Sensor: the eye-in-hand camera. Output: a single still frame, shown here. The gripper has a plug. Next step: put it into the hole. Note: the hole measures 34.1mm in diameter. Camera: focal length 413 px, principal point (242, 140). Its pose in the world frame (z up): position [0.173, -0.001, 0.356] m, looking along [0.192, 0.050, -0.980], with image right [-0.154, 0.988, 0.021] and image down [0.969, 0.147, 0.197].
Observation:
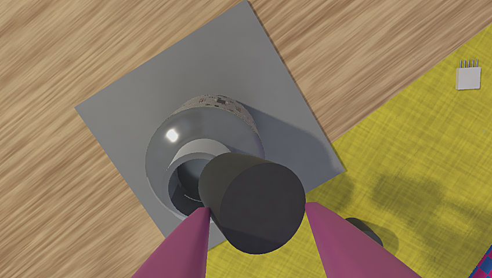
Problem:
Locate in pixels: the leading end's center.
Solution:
(229, 183)

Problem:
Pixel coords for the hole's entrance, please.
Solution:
(199, 189)

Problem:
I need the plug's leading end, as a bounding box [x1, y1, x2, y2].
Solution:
[198, 152, 258, 215]

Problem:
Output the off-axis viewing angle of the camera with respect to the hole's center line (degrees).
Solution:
18.7°

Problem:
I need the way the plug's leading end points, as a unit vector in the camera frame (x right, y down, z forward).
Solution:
[-0.38, -0.16, 0.91]

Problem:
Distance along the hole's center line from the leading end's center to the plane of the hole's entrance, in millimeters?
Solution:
35.5 mm

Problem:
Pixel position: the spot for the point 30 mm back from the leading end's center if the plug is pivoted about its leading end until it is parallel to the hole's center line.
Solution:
(228, 207)

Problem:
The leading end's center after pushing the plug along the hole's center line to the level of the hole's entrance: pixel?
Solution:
(230, 164)

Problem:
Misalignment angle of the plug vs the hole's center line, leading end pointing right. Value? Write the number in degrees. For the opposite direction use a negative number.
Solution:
-20.8

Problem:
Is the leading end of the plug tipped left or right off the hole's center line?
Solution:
Left

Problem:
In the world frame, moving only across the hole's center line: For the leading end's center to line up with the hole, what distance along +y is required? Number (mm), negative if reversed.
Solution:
-14.2

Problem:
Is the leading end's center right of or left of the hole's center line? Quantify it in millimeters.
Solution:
Right, 14.0 mm

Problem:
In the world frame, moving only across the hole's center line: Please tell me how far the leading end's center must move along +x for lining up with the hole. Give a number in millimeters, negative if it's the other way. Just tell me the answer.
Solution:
16.3

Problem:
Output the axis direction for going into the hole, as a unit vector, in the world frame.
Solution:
[0.00, 0.00, -1.00]

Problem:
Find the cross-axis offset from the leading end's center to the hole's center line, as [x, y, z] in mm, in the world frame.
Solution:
[16.3, -14.2, 0.0]

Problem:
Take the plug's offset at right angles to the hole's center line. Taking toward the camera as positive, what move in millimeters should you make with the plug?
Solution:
-16.4 mm

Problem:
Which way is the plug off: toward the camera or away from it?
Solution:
Toward the camera, 16.4 mm.

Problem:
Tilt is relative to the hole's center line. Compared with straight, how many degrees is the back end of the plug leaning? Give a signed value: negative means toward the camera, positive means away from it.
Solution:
-5.0°

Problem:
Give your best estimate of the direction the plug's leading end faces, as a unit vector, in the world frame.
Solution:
[0.08, -0.36, -0.93]

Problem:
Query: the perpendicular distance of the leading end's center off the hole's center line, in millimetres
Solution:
21.6 mm
